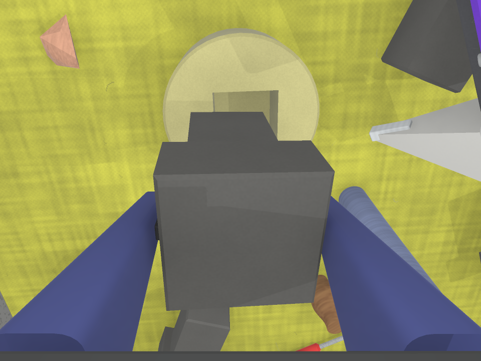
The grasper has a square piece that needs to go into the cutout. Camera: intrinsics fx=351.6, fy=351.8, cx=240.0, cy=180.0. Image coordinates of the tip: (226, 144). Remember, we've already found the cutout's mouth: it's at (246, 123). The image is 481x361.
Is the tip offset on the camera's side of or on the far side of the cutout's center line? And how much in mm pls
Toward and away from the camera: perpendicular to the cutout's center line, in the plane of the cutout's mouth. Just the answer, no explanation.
far side, 1.8 mm
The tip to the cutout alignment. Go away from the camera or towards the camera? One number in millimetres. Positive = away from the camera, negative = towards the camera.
-1.8
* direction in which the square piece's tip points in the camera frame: [-0.10, -0.45, 0.89]
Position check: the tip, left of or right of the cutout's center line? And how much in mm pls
left, 10.7 mm
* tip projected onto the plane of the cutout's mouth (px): (225, 129)
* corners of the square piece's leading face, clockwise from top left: (193, 113), (259, 113), (256, 172), (195, 173)
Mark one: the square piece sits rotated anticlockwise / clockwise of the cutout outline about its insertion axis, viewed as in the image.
clockwise
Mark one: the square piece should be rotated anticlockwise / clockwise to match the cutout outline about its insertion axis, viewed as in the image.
anticlockwise
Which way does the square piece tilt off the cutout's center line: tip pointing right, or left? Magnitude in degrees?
left, 2°
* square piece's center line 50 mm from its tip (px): (235, 199)
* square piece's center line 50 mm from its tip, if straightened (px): (229, 199)
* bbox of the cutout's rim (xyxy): [212, 90, 278, 154]
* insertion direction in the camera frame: [-0.06, -0.45, 0.89]
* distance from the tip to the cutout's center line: 10.8 mm
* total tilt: 2°
